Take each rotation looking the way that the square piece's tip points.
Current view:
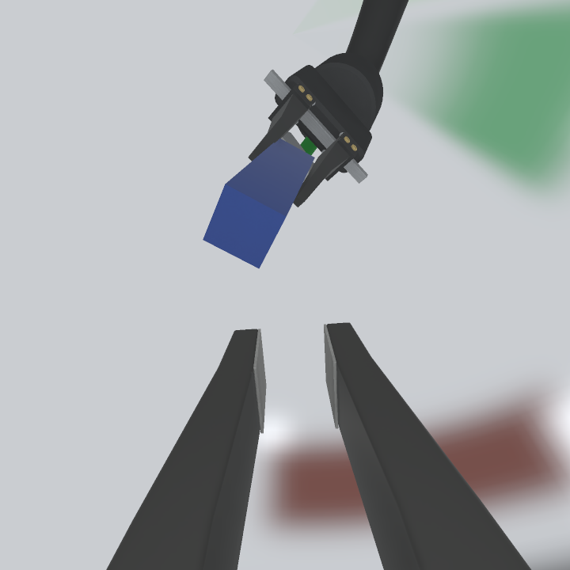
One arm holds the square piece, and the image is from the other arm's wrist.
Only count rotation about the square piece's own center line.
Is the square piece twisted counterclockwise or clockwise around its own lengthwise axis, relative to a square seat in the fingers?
clockwise

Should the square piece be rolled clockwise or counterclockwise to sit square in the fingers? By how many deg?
counterclockwise, 18°
